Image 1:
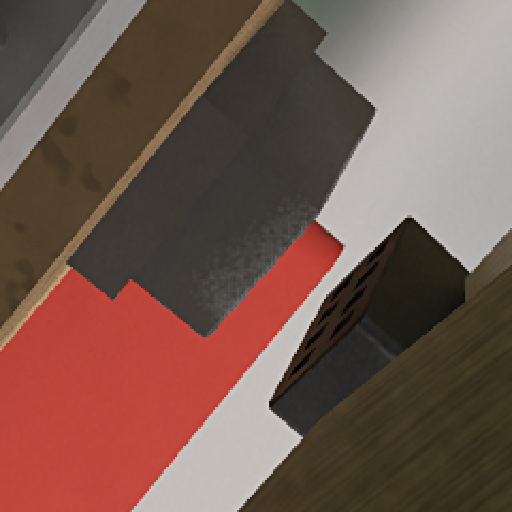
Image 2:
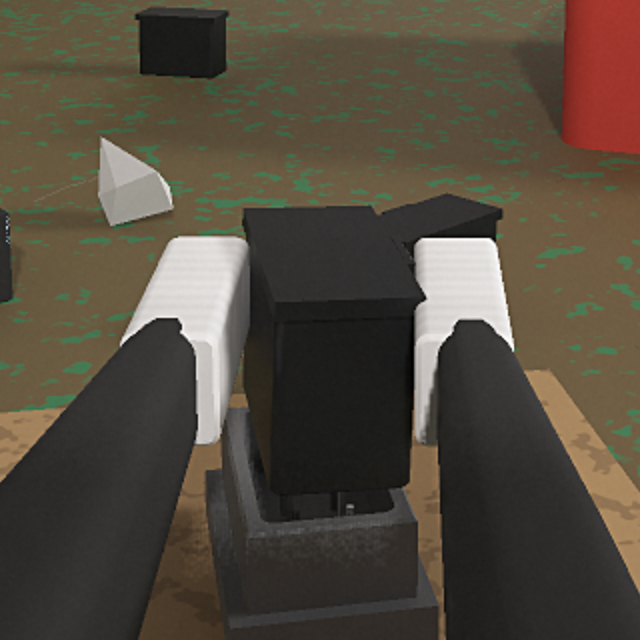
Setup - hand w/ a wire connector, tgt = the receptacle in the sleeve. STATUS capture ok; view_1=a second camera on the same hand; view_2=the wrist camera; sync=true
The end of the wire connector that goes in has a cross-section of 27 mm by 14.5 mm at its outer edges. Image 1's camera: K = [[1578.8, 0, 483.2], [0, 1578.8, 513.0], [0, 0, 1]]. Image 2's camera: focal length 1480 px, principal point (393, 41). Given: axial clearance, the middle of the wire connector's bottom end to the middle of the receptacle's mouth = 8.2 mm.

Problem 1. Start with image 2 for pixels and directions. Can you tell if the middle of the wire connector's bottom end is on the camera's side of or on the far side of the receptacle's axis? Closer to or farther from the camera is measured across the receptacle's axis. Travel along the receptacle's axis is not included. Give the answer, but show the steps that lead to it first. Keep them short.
Image 2: leading end at (320, 431), receptacle at (311, 458)
Image 1: leading end at (341, 305), receptacle at (297, 219)
Let g be the gap along the axis, d the offset away from image 2's camera, and s the offset to the right in image 2
s ≈ 1.0 mm
In image 2 it looks 2.9 mm out along the axis: 0.89 g + 0.46 d = 2.9
In image 1 it looks 8.8 mm out along the axis: 1.0 g - 0.07 d - 0.02 s = 8.8
Solving: g = 8.2 mm, d = -9.5 mm
So: Camera's side

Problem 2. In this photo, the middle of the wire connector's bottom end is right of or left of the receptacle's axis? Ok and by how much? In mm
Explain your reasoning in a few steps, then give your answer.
Leading end at (320, 431), receptacle at (311, 458)
Gap along the axis ≈ 8.2 mm
Pushed straight in, it lands at (321, 500)
Its miss has a component of 9.1 px right
Scale that way ≈ 8.82 px/mm
Offset = 9.1 / 8.82 = 1.0 mm
So: 1.0 mm right

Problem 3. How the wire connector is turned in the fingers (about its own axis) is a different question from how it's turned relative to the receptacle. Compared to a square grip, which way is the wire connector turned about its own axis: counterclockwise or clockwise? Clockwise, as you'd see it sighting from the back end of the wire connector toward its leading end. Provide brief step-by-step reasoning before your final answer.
Across its leading end, its midline runs from (254, 435) to (385, 427)
Square in the fingers, that would run from (254, 428) to (387, 434)
So it's rolled about 12° counterclockwise
So: Counterclockwise

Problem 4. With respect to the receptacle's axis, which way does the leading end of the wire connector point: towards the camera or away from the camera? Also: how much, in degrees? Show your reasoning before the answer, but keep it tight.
Leading end at (320, 431)
20 mm back along its center line: (327, 258)
If it were straight, that would be at (320, 257)
The difference has a component of 0.6 px towards the camera
At about 3.2 px/mm, that's 0.6 / 3.2 = 0.2 mm
Its back end leans asin(0.2 / 20) = 1° that way, so its leading end points away from the camera
So: 1° away
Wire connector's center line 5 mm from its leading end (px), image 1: (377, 339)
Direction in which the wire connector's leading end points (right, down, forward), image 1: [-0.72, -0.64, -0.28]
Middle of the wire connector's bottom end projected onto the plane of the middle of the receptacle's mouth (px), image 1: (278, 252)
